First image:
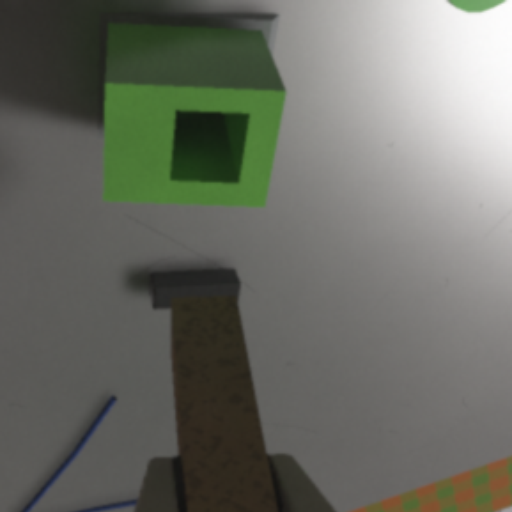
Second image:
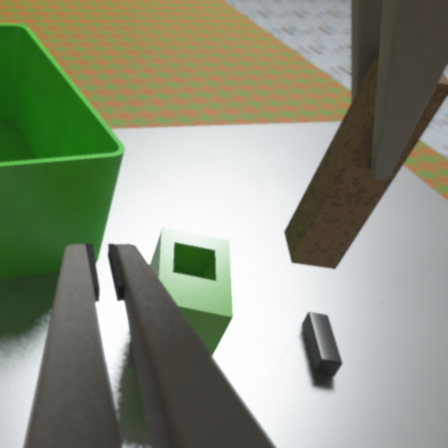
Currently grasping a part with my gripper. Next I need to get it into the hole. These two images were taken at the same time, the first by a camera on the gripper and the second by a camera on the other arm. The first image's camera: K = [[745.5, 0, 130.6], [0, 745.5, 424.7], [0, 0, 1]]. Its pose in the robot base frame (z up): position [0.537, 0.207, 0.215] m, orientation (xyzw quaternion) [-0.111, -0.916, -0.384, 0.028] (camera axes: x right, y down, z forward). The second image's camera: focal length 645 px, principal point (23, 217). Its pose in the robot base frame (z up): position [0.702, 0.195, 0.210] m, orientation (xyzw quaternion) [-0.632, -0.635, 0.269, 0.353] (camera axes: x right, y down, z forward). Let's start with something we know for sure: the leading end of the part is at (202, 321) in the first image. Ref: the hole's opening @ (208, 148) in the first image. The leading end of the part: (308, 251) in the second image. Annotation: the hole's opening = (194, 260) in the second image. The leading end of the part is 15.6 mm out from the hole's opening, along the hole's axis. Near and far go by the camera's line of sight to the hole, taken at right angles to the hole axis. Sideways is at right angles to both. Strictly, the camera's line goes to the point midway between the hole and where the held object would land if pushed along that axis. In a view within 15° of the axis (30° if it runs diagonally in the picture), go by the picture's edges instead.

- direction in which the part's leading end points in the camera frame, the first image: [-0.01, -0.70, 0.72]
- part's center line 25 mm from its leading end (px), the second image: (335, 204)
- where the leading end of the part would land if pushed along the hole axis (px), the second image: (292, 277)
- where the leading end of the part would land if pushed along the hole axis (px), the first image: (198, 287)
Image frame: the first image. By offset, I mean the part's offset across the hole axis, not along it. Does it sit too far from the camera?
Yes.
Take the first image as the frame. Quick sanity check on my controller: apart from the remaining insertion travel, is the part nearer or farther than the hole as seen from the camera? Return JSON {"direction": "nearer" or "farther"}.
{"direction": "farther"}
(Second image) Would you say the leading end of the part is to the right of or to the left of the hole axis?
right
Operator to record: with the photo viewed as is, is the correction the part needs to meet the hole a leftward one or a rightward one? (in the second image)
Leftward
